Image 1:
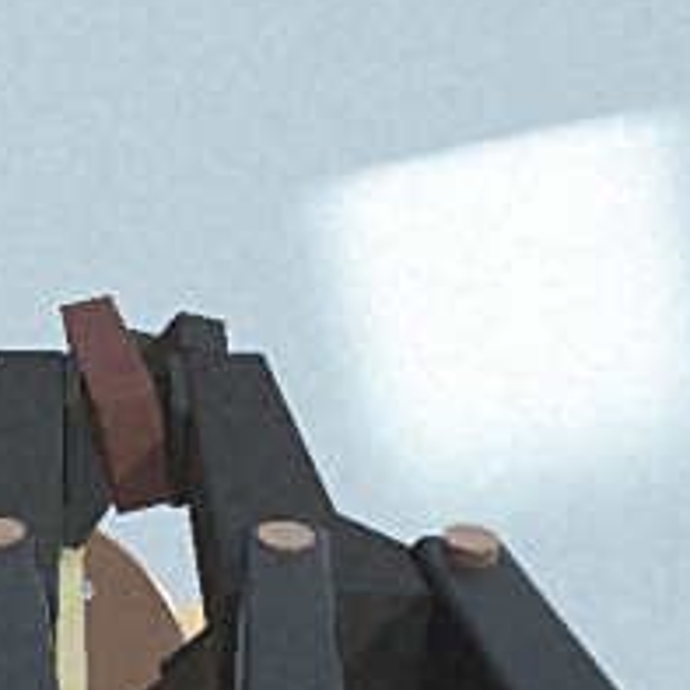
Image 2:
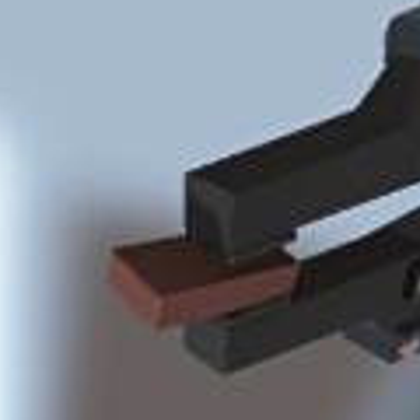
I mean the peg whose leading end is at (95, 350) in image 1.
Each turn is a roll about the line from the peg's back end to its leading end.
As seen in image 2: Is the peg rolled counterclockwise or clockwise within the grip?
Clockwise

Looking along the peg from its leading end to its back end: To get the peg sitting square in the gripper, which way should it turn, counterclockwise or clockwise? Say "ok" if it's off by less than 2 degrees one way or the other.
Counterclockwise

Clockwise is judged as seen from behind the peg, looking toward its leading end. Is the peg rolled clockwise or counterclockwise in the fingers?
Counterclockwise

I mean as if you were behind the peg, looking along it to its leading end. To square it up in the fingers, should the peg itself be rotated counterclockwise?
No
